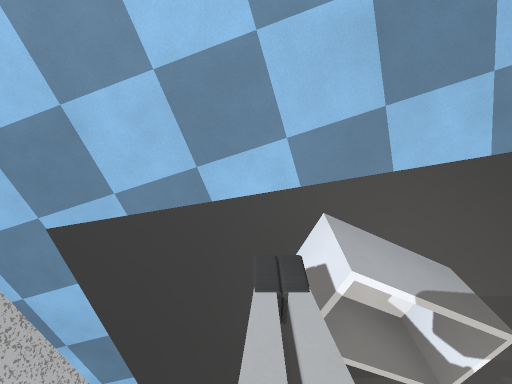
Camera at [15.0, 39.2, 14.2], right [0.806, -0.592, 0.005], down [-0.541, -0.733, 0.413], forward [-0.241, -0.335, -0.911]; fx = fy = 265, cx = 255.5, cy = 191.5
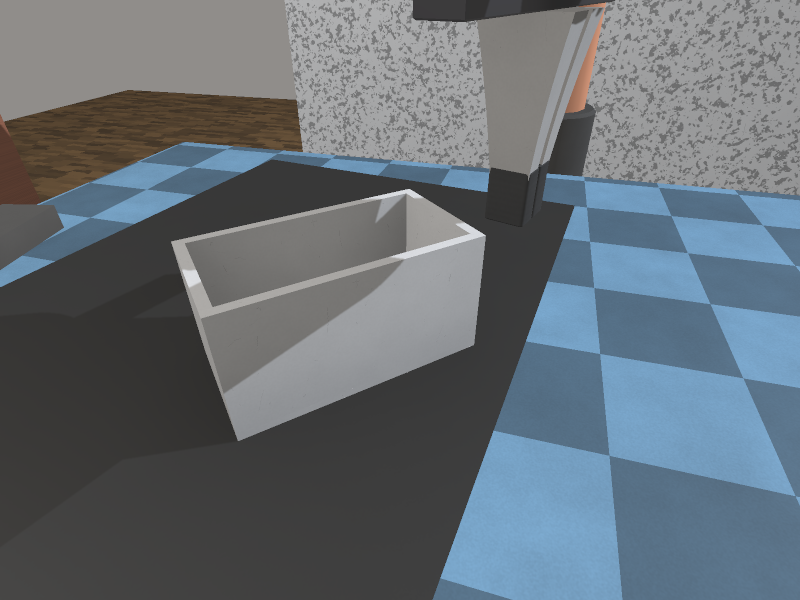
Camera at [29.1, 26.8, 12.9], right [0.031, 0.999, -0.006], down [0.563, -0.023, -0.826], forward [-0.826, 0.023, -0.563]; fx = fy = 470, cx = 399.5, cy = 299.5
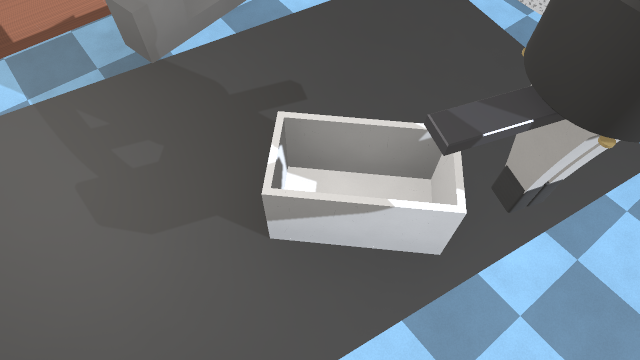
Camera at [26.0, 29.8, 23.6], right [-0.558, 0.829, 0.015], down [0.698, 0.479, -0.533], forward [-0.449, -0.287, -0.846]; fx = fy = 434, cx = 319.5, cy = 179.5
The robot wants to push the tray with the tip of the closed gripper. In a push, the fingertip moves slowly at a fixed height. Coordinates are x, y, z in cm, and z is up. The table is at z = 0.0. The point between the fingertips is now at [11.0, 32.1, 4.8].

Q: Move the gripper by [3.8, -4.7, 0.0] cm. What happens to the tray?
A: It slides, and turns clockwise by about 20° (seen from above).

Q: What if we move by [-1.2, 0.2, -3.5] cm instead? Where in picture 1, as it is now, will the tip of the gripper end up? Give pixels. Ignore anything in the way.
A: [252, 235]

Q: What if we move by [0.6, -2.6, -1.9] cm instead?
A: [310, 270]

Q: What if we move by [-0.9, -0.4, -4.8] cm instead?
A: [263, 228]
